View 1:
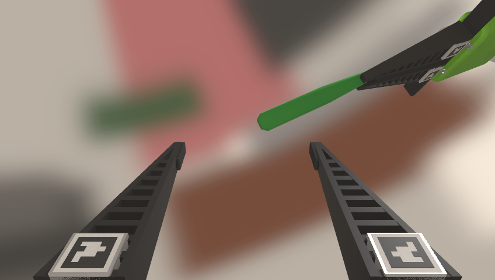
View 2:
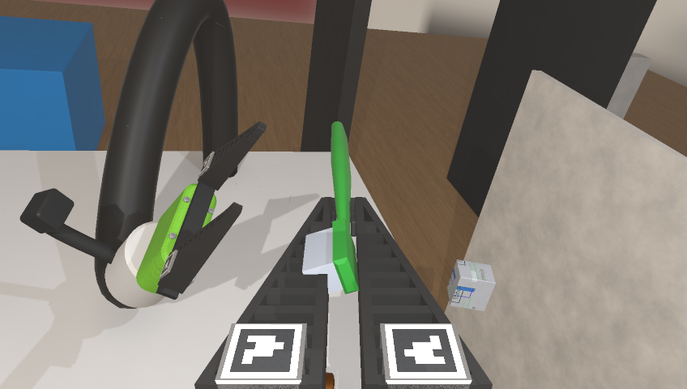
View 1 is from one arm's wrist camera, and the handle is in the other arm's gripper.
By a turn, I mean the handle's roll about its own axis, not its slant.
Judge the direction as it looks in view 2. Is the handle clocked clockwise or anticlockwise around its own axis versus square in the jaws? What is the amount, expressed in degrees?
anticlockwise, 18°

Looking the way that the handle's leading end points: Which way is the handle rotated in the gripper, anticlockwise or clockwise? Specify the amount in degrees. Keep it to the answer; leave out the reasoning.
anticlockwise, 18°

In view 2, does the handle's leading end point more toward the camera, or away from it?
away
